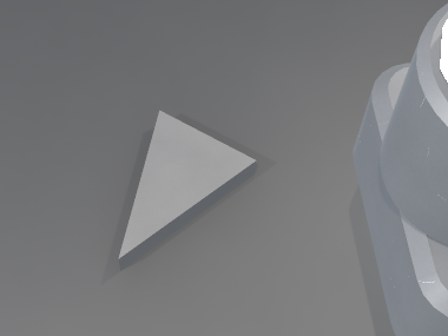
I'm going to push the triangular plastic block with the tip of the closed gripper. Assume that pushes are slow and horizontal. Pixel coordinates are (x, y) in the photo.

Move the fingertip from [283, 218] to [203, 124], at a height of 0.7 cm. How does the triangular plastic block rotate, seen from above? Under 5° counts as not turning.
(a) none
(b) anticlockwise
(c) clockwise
b
